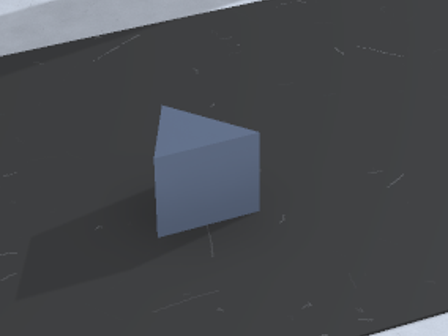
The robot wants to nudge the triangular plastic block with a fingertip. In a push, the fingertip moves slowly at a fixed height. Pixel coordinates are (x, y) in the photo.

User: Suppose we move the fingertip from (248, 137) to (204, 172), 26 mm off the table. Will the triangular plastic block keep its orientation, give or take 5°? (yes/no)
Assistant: no

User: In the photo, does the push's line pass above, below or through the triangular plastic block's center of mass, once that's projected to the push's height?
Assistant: Below it

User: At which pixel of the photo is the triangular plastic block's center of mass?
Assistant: (193, 171)
